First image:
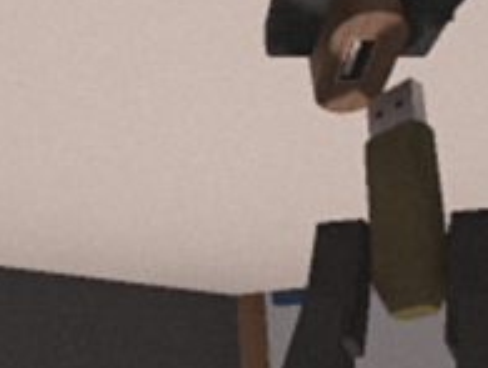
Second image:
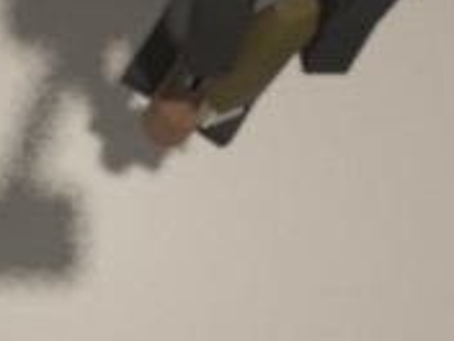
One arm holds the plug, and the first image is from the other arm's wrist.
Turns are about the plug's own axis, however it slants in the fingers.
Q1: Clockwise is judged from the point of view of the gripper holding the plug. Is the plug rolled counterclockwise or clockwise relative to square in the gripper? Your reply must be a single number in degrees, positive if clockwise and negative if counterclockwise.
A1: -23
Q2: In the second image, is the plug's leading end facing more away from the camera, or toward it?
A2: away
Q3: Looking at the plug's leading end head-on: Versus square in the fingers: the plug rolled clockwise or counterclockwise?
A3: clockwise
